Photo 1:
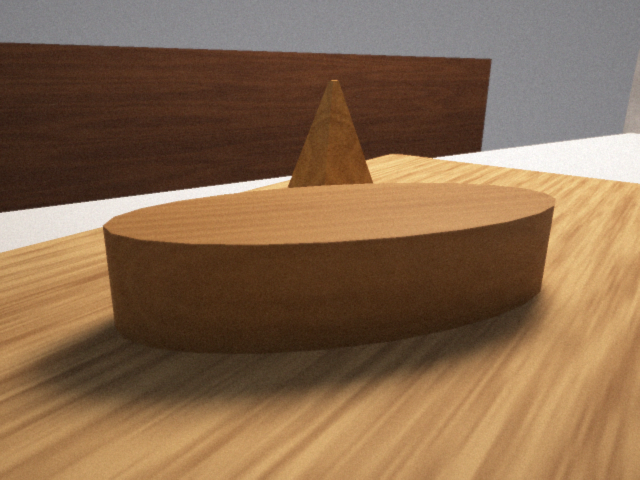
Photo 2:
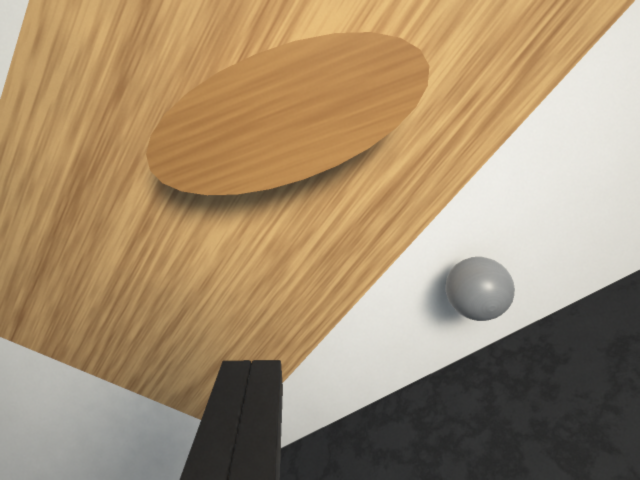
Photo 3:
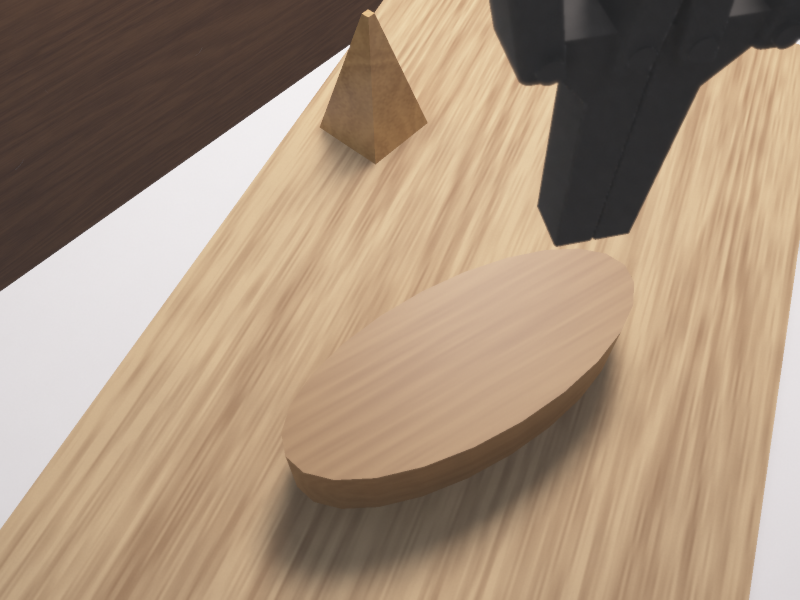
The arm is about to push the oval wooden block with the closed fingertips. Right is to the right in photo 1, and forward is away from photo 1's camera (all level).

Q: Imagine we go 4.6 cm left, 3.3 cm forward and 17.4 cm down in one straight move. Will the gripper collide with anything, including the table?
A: Yes
